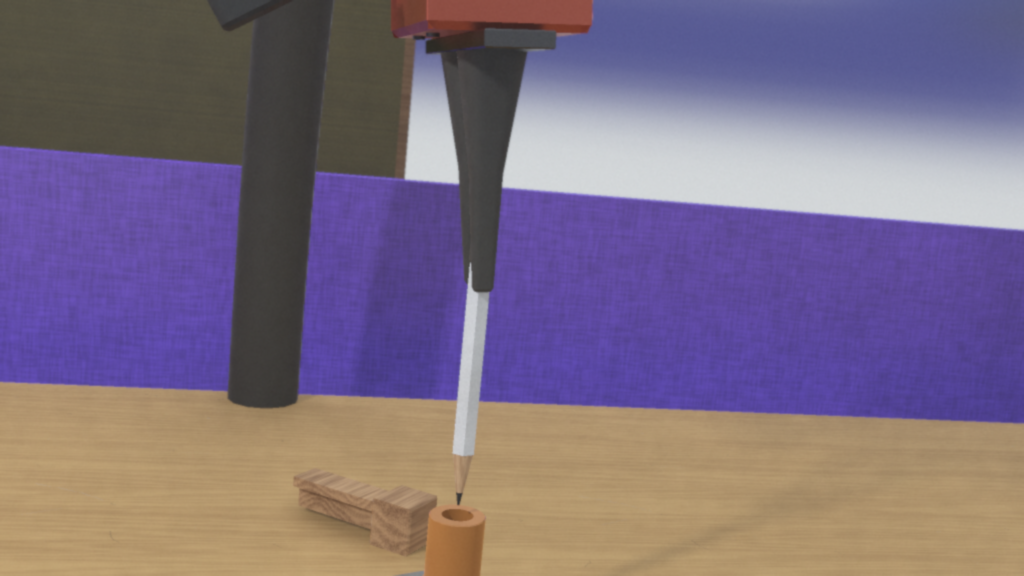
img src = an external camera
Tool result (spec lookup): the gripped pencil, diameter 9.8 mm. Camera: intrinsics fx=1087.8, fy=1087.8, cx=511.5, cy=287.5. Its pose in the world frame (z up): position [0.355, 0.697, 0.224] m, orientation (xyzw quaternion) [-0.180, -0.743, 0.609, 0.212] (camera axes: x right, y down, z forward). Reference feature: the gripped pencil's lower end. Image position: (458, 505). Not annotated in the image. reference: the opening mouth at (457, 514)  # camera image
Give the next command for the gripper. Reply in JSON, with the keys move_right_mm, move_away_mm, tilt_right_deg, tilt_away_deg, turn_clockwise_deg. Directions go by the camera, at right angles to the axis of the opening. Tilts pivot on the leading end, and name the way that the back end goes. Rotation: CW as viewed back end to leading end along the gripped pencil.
{"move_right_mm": 0.1, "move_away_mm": 0.4, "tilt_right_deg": 0, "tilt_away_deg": 0, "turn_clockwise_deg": 0}
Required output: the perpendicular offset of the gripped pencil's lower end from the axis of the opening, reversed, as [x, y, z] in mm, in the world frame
[-0.3, -0.3, 0.0]
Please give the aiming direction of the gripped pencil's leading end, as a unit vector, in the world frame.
[0.00, 0.00, -1.00]
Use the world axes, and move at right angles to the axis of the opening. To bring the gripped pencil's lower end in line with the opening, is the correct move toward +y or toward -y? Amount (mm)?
0.3 mm -y
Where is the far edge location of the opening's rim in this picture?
(458, 508)
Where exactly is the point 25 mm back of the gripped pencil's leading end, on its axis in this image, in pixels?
(463, 446)
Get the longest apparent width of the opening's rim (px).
32
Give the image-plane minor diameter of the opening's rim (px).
12
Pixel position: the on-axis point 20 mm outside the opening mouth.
(461, 468)
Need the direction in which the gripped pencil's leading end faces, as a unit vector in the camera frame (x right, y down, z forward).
[-0.10, 0.98, 0.16]
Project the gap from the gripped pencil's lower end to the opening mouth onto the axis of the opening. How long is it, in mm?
4.4 mm
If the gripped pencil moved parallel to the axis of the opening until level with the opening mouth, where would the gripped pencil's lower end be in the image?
(457, 515)
